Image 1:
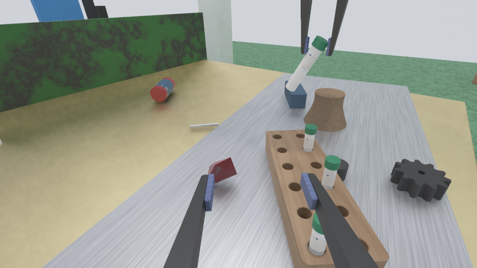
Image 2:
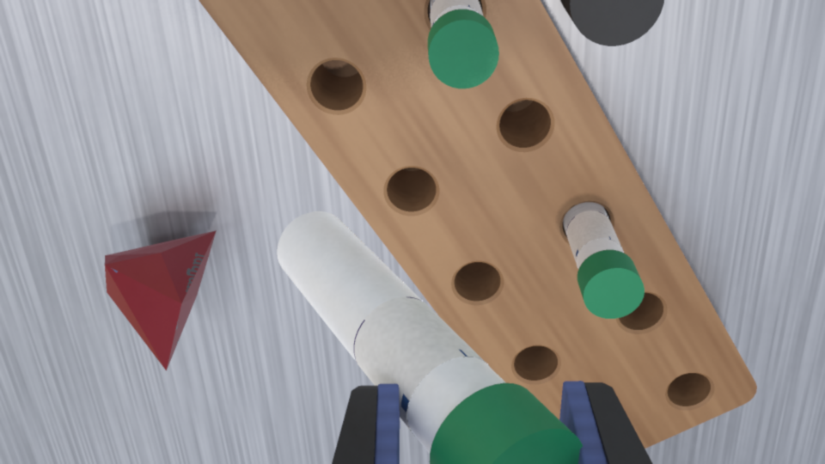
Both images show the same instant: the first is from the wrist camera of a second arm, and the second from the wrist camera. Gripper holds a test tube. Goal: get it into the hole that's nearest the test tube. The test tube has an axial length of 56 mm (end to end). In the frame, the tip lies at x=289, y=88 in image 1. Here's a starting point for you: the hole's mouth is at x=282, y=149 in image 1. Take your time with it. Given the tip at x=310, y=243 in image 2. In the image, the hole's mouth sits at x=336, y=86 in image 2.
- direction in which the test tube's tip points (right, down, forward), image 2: [-0.47, -0.41, 0.78]
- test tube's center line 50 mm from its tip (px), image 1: x=318, y=45
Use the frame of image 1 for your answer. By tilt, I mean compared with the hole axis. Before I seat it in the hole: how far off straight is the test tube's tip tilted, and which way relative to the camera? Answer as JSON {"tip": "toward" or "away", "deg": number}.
{"tip": "away", "deg": 8}
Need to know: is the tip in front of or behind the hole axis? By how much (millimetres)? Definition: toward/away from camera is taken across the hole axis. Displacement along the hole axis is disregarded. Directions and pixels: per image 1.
behind, 2.4 mm
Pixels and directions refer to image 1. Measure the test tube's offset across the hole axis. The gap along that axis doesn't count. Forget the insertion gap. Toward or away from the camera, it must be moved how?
Toward the camera
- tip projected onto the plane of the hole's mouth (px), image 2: x=343, y=73
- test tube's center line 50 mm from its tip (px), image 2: x=493, y=446
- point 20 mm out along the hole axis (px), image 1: x=283, y=135
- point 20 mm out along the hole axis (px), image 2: x=329, y=118
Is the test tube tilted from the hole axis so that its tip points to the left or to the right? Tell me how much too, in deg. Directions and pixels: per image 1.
left, 27°
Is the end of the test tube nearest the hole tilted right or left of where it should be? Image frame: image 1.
left
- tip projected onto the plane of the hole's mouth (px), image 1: x=284, y=148
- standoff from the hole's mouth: 78.0 mm
